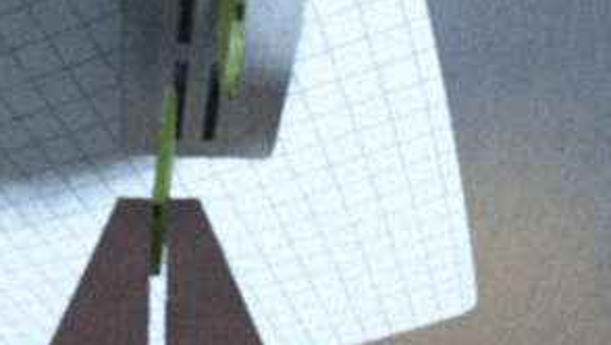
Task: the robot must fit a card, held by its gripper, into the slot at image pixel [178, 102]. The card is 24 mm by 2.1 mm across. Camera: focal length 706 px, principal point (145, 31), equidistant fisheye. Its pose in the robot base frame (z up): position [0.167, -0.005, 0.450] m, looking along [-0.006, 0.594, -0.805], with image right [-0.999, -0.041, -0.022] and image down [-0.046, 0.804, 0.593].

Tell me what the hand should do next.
Tilt the card's tail end 5° right, pivoting on its leading end. Twist it 3° clockwise, as seen from its tail end. Move the card 1.9 mm right and 3.7 mm away from the camera. Then guide it straight in.
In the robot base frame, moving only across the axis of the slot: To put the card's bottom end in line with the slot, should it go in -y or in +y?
+y
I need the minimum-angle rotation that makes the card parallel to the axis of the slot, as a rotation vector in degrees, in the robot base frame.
[0, -5, 0]
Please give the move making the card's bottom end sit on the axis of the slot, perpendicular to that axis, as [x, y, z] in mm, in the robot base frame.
[-2.2, 3.5, 0.0]
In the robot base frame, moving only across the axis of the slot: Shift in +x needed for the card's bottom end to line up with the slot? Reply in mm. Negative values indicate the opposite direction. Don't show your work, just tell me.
-2.2
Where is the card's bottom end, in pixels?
(170, 127)
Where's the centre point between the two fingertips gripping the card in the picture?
(158, 210)
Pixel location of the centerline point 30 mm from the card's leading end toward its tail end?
(157, 234)
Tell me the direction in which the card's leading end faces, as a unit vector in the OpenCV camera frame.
[0.11, -0.59, 0.80]
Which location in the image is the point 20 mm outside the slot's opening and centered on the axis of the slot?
(179, 164)
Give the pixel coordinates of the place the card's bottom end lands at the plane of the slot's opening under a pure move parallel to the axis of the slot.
(170, 91)
